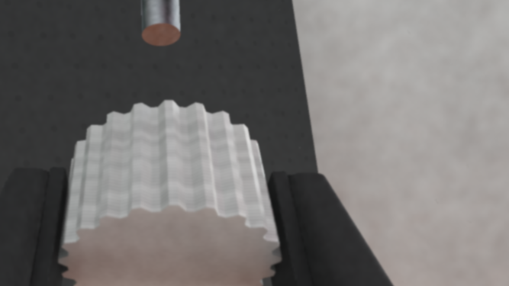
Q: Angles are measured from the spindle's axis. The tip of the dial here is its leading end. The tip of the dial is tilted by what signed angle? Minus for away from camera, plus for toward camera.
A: -20°
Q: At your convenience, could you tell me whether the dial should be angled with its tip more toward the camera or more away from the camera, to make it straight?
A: Toward
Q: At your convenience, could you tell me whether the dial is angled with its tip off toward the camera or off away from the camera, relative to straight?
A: Away
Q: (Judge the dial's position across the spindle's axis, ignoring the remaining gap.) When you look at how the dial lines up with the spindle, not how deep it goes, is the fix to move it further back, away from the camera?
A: Yes
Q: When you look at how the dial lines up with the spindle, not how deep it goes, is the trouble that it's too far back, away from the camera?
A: No
